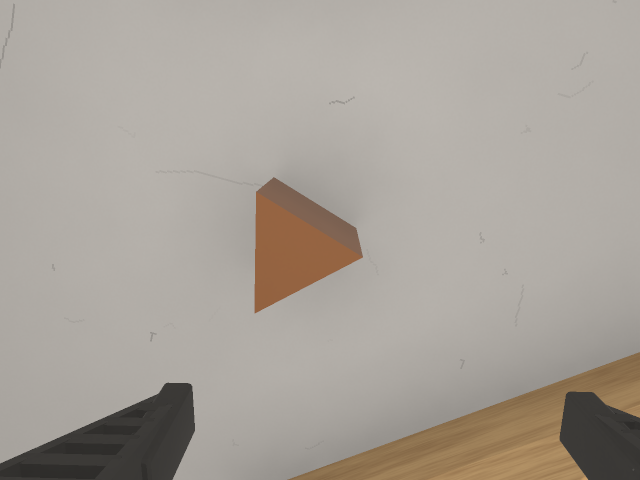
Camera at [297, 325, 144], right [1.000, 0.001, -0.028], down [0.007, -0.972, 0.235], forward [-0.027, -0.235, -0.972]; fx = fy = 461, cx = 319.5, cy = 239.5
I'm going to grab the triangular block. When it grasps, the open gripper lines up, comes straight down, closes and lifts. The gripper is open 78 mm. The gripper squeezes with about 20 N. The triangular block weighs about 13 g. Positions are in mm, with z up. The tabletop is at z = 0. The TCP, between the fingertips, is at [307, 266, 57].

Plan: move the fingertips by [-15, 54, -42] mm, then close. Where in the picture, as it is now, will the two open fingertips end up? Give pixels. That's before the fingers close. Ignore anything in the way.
[174, 143] and [457, 146]

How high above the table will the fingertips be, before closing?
15 mm

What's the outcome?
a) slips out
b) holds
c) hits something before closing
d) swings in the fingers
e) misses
e

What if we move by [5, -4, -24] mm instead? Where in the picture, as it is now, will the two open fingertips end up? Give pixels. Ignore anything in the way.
[239, 365] and [533, 371]

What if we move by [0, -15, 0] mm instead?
[198, 465] and [553, 474]

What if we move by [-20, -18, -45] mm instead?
[178, 373] and [422, 378]

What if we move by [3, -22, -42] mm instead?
[246, 392] and [497, 397]

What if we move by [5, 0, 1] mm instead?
[215, 411] and [589, 420]

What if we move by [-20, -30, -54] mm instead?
[187, 393] and [414, 398]
